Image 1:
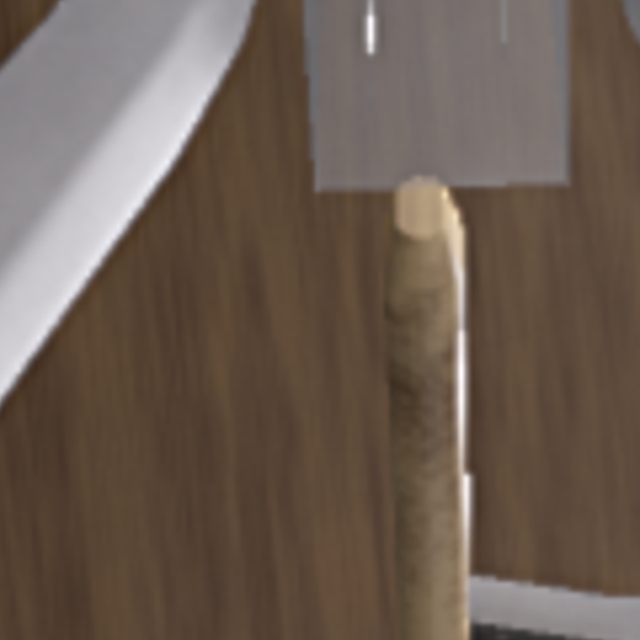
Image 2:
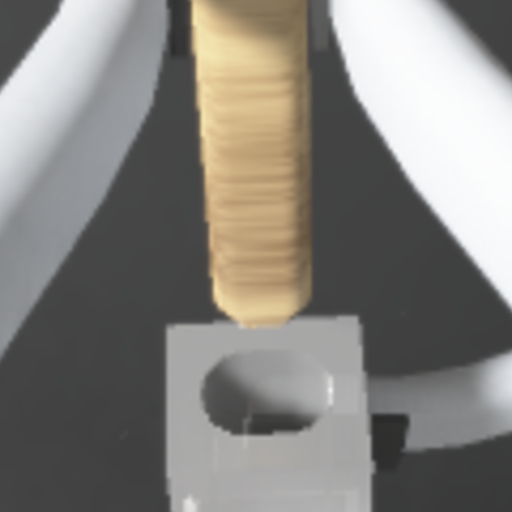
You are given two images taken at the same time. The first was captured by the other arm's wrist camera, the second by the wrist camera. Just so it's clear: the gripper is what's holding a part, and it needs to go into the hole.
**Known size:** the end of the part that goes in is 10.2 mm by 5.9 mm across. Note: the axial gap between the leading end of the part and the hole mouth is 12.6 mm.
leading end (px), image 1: x=420, y=207
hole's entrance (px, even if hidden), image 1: x=438, y=77
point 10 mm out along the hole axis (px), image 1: x=441, y=179
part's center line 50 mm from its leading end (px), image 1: x=433, y=635
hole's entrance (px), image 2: x=266, y=391
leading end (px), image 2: x=263, y=311
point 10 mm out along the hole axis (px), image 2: x=263, y=339
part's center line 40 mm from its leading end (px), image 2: x=251, y=59
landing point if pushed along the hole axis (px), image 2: x=266, y=377
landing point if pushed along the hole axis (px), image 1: x=416, y=79

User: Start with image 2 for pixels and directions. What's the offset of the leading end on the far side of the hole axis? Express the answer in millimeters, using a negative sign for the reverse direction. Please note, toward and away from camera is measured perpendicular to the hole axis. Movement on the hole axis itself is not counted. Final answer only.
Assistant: +1.6

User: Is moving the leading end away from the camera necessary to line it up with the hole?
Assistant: no

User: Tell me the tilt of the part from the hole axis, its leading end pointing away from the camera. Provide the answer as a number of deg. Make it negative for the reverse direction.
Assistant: 0

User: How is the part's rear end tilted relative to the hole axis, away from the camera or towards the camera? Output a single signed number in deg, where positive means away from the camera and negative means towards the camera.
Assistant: 0
